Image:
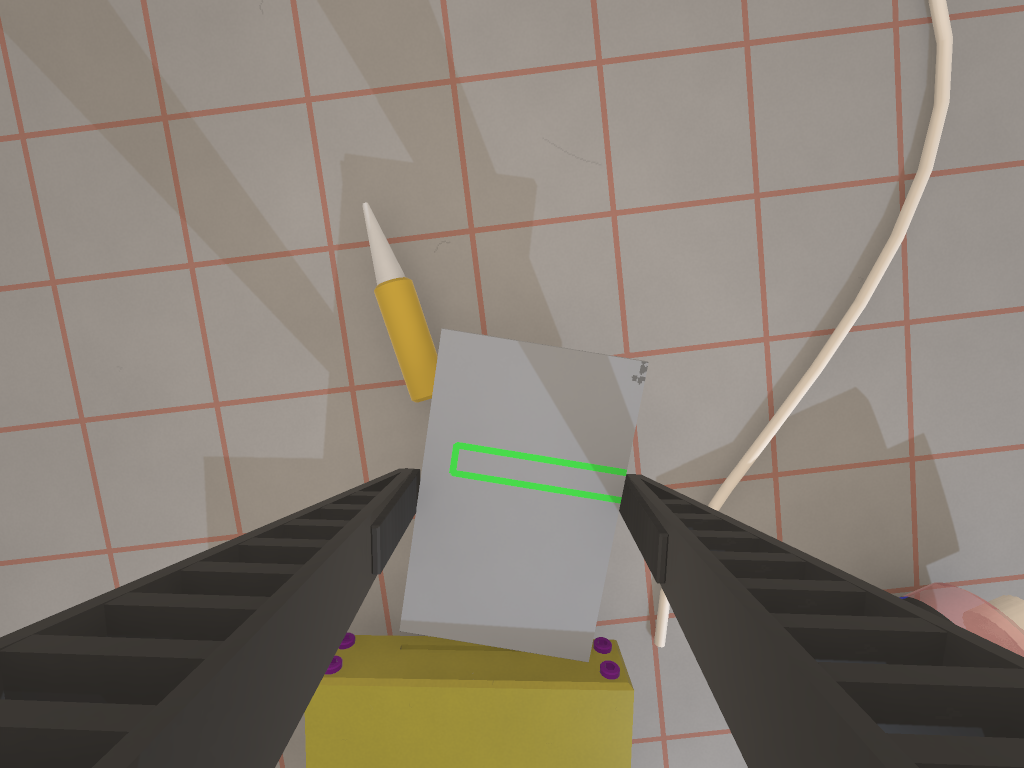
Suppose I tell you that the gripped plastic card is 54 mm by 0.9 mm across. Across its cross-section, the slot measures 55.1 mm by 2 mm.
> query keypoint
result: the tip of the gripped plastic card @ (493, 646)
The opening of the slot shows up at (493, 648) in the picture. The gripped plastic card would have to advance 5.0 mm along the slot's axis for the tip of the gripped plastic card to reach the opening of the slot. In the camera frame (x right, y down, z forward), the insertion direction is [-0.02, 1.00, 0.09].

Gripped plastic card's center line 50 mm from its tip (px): (522, 477)
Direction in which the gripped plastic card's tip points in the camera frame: [-0.16, 0.98, 0.12]
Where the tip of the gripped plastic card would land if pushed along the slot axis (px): (493, 662)
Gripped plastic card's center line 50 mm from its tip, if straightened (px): (496, 473)
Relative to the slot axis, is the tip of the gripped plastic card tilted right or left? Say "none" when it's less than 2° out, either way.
Left
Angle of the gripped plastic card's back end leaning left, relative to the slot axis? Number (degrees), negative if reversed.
-8
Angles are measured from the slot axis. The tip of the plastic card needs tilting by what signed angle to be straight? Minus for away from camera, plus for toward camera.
+2°
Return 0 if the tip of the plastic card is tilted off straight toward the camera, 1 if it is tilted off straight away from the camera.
1
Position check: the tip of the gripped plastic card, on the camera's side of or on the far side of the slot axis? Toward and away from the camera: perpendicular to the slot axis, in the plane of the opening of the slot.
Camera's side
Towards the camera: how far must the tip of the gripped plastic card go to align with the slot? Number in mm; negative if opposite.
-6
